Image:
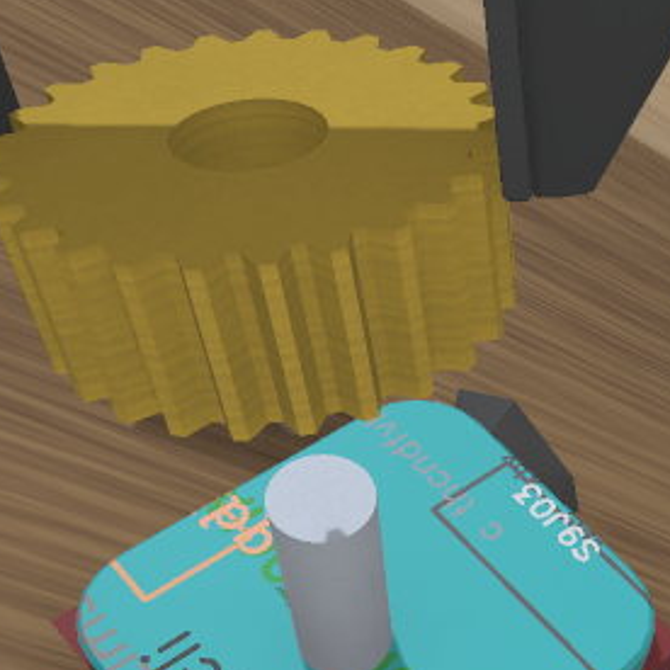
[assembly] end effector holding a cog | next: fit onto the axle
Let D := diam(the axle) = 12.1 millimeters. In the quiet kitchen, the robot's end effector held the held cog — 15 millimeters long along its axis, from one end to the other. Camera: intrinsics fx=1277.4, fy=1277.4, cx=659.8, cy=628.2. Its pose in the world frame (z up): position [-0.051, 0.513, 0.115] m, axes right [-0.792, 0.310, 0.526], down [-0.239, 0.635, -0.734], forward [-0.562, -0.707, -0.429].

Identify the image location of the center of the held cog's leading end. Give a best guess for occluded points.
[286, 296]
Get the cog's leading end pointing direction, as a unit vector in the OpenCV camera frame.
[-0.01, 0.68, 0.73]
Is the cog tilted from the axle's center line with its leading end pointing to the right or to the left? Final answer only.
right
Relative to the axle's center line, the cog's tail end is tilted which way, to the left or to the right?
left
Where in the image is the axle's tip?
[321, 497]
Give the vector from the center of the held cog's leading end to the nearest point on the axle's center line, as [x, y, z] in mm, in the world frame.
[0.3, -2.1, 0.6]
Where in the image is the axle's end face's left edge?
[265, 505]
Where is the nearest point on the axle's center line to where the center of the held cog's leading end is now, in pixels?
[283, 278]
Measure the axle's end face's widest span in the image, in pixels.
112 px
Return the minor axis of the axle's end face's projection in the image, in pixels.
87 px
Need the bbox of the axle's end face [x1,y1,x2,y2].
[264, 454, 376, 542]
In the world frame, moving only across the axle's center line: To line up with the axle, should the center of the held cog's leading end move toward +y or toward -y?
-y
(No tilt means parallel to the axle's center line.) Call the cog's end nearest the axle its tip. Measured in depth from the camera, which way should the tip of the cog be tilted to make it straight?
Away from the camera
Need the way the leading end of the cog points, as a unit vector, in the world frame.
[-0.57, -0.09, -0.82]
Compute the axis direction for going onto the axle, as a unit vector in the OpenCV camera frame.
[-0.12, 0.51, 0.85]
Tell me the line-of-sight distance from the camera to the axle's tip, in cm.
14.8 cm
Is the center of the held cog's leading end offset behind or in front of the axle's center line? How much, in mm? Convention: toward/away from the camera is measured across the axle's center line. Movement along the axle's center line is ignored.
in front, 2.2 mm
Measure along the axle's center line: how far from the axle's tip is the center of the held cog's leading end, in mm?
32.7 mm
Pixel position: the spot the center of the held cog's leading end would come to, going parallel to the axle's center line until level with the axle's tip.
[324, 513]
